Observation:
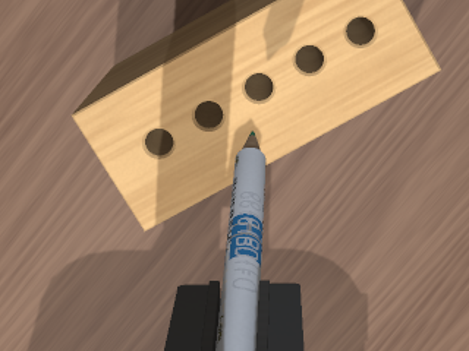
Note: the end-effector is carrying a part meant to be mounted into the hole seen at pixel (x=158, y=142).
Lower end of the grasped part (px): (252, 132)
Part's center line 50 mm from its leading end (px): (242, 270)
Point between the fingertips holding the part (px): (240, 302)
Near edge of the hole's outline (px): (162, 129)
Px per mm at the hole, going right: 3.7
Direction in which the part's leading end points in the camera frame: [-0.01, -0.38, 0.92]
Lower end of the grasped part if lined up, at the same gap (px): (147, 166)
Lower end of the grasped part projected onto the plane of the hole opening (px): (255, 110)

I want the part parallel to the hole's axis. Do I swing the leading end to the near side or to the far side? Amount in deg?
Far side, 13°

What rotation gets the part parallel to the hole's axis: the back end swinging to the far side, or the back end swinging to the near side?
Near side

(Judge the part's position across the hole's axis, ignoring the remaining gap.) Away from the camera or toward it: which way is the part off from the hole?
toward

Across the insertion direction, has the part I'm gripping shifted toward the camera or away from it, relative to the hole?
It has shifted toward the camera.

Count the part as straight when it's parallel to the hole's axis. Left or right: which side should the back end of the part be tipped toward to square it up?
Left

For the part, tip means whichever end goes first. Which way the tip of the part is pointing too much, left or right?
It points too much to the left.
